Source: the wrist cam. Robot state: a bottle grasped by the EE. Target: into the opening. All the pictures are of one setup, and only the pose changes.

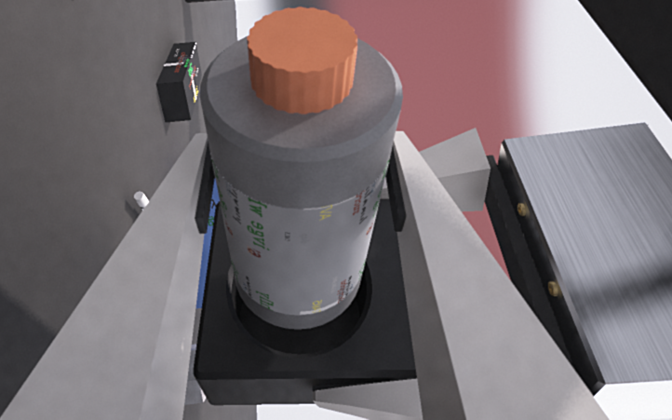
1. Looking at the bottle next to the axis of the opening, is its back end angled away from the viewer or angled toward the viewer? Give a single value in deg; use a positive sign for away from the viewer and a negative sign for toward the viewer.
0
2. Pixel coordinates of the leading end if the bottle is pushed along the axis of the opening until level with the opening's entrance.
(298, 279)

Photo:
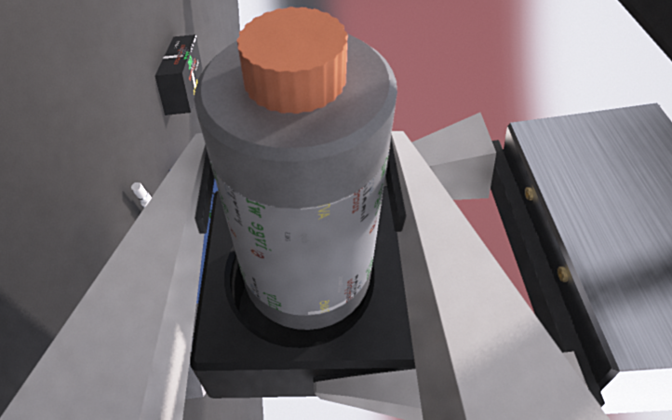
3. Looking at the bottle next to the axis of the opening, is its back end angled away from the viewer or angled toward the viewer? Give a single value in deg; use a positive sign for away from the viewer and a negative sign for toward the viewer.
0
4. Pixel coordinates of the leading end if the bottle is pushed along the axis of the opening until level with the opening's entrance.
(306, 270)

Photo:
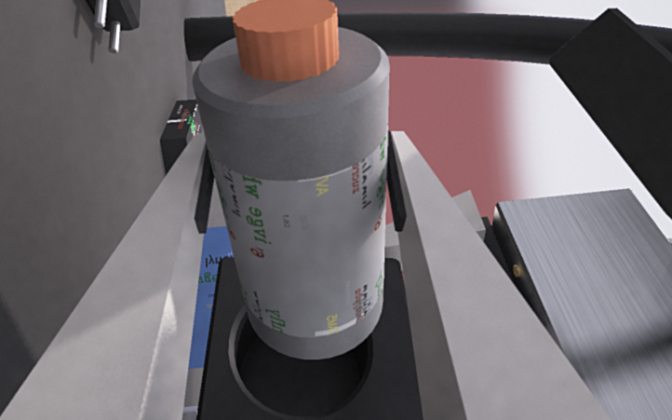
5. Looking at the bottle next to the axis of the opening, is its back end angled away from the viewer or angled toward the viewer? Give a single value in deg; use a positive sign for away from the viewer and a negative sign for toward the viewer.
+5
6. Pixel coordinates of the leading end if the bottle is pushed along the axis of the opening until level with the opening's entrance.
(311, 340)

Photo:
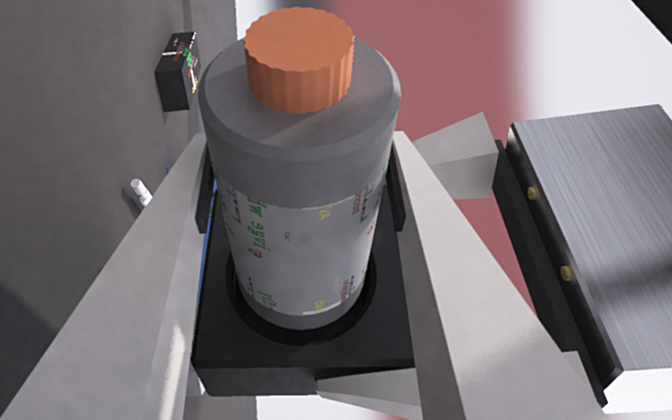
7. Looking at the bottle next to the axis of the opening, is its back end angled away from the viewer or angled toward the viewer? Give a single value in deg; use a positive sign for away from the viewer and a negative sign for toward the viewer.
0
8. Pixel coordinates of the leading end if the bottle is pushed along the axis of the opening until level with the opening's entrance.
(301, 268)

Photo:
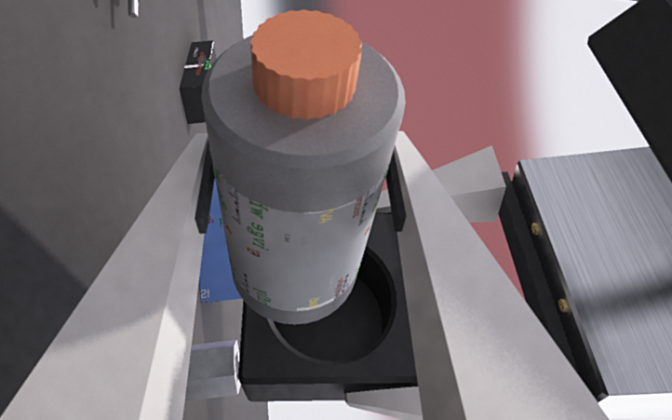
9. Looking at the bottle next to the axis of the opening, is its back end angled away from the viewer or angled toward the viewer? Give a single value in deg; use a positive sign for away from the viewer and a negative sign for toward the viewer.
+2
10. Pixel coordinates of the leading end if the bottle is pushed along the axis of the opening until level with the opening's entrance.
(295, 292)

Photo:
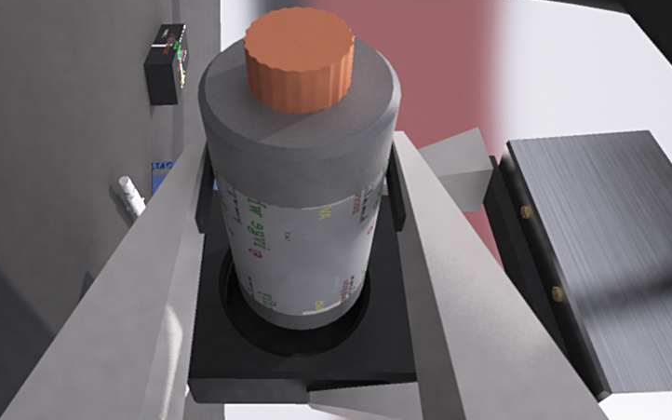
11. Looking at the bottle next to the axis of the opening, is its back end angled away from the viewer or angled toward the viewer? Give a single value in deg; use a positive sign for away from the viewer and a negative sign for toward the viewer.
0
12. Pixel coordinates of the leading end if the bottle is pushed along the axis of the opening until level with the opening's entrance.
(300, 270)

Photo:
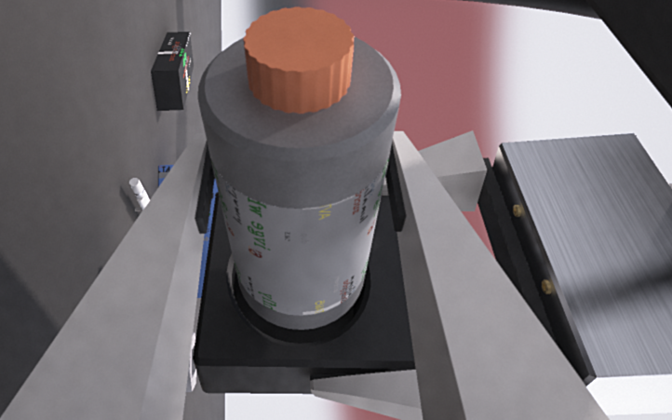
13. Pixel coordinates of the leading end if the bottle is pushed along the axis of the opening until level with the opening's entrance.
(299, 279)

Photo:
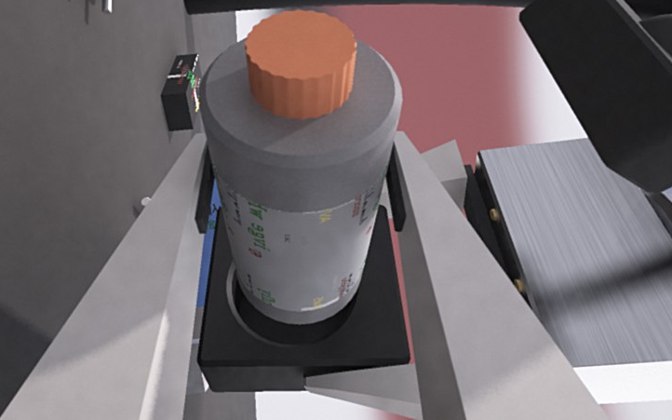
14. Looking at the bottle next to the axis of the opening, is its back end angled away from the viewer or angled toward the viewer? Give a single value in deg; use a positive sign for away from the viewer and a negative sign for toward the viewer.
-2
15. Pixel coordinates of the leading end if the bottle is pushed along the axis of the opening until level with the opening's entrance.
(299, 294)
